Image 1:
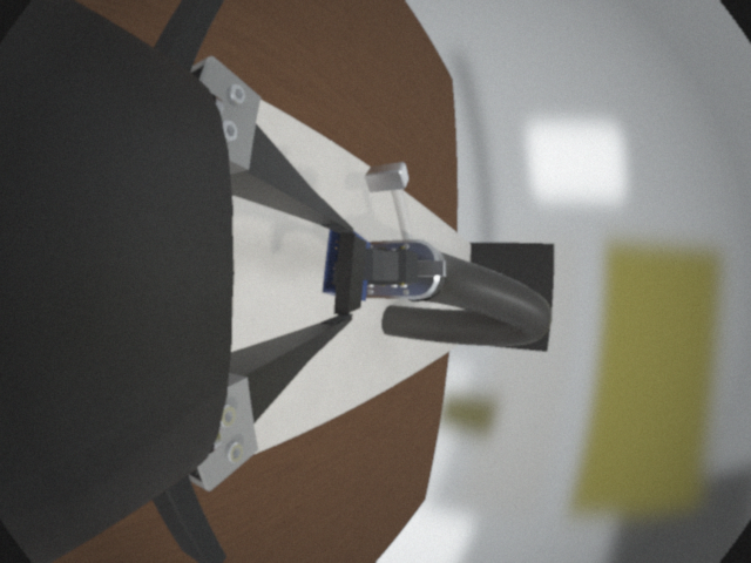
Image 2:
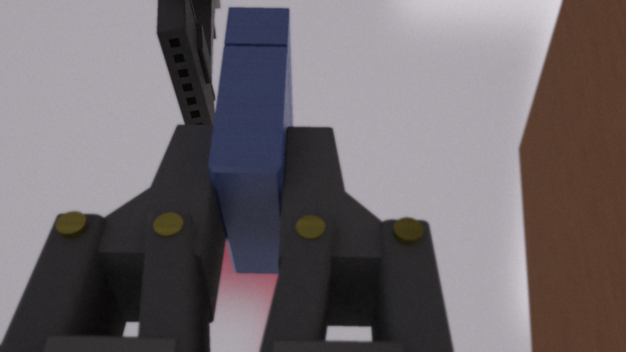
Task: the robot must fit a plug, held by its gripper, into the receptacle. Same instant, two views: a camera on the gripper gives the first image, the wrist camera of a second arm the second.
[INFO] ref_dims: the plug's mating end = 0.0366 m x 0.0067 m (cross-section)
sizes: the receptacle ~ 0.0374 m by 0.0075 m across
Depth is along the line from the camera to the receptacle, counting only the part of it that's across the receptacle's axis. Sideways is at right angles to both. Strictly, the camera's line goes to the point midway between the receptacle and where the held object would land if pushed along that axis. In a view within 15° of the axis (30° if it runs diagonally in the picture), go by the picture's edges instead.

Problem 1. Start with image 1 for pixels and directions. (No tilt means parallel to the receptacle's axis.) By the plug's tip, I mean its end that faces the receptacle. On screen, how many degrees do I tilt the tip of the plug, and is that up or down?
7°, down

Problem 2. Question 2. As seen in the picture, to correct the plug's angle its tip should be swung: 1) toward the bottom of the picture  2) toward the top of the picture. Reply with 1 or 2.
1

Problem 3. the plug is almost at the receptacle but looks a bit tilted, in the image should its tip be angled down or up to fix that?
its tip should be angled down.

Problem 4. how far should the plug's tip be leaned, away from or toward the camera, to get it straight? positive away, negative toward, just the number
-14°

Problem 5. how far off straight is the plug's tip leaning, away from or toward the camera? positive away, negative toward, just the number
+14°

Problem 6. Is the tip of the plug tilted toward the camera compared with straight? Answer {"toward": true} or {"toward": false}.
{"toward": false}

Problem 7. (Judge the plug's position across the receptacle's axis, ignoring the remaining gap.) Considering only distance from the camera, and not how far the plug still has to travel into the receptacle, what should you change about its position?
Move it farther from the camera

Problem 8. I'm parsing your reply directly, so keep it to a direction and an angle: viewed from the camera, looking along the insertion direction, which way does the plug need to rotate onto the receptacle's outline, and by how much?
counterclockwise 5°

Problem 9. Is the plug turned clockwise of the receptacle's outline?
Yes.

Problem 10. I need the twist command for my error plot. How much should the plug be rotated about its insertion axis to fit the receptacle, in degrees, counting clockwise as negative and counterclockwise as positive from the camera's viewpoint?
5°

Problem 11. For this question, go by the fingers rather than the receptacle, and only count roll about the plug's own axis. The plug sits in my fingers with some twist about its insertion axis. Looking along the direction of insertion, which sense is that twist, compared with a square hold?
Clockwise

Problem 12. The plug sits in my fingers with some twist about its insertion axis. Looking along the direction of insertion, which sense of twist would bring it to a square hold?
Counterclockwise

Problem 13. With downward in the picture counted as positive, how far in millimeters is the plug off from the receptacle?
+2 mm

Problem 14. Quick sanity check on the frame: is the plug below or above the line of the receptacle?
Below

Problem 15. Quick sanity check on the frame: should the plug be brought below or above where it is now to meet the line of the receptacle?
Above
